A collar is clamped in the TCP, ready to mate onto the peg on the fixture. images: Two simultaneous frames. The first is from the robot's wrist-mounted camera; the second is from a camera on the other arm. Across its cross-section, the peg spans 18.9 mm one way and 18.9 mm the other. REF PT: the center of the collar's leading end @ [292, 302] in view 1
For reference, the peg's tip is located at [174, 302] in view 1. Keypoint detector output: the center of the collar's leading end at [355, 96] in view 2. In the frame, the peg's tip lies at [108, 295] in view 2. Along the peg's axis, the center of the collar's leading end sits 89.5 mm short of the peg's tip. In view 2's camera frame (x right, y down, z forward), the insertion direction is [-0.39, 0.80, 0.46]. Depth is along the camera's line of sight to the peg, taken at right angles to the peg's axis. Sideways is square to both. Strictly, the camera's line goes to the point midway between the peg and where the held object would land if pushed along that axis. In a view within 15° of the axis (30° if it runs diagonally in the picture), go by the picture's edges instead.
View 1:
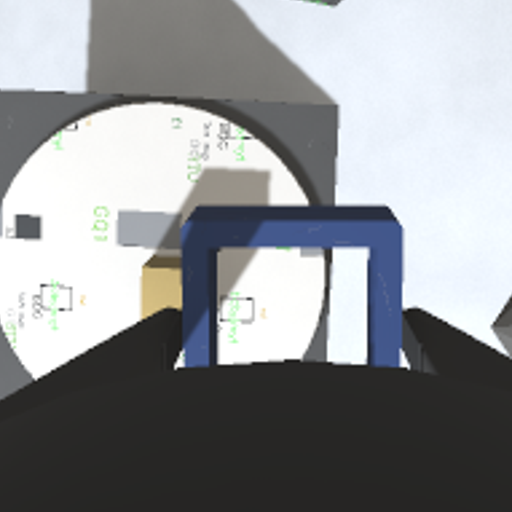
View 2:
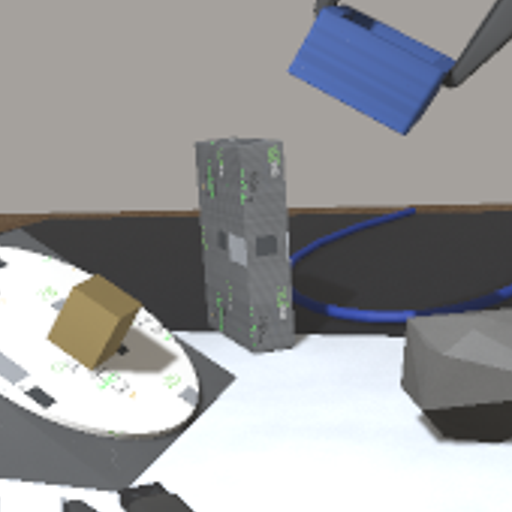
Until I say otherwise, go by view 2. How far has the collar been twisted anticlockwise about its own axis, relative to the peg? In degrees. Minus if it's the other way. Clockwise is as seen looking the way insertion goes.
3

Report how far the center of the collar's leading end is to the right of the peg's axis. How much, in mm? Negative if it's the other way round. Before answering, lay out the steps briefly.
Leading end at [355, 96], peg at [108, 295]
Gap along the axis ≈ 89.5 mm
Pushed straight on, it lands at [209, 334]
Its miss has a component of 107.1 px to the right
Scale that way ≈ 3.02 px/mm
Offset = 107.1 / 3.02 = 35.5 mm
Answer: 35.5

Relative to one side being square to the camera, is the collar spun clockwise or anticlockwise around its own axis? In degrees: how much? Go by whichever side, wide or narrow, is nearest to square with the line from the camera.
clockwise, 5°

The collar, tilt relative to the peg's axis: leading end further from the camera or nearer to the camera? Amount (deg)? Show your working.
If it were straight, the collar would be seen about 82° from end-on
It's seen about 80° from end-on
Its tail end leans 82 - 80 = 2° nearer to the camera, so its leading end points further from the camera
Answer: further, 2°

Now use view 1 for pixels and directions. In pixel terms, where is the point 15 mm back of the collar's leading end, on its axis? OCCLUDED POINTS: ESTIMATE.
[292, 323]

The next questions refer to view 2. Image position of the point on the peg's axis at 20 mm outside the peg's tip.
[135, 245]

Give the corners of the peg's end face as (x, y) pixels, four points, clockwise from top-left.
[72, 286], [97, 274], [142, 304], [119, 319]

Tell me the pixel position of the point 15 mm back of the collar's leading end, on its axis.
[384, 49]

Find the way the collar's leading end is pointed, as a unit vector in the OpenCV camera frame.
[-0.37, 0.79, 0.49]

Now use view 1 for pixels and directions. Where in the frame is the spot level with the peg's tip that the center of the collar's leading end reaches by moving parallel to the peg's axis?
[292, 237]
